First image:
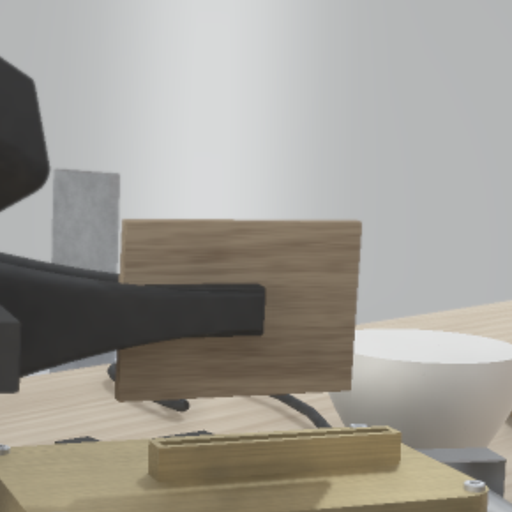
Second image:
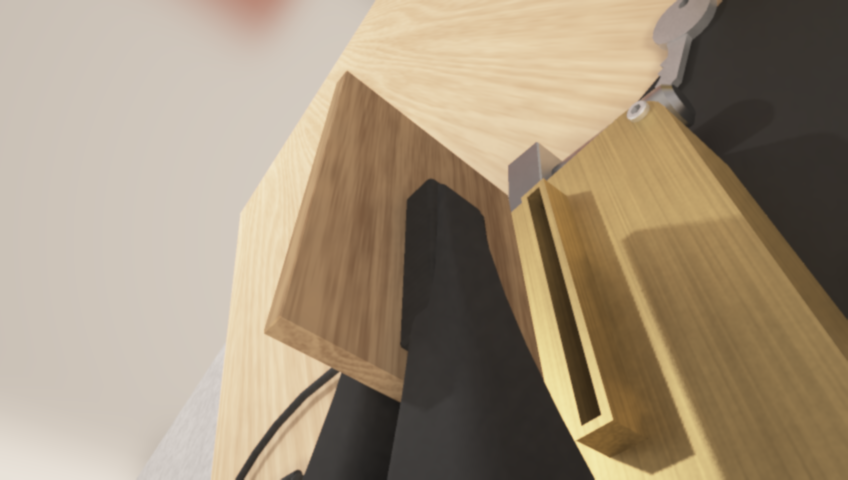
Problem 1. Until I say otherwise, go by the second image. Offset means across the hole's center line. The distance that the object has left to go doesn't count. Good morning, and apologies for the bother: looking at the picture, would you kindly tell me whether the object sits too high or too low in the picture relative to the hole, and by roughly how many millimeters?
Too low, by 7.3 mm
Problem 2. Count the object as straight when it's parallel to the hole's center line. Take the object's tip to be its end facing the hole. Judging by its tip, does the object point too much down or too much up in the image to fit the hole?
down
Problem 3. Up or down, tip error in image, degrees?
Down 2°
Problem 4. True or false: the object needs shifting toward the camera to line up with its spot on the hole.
False
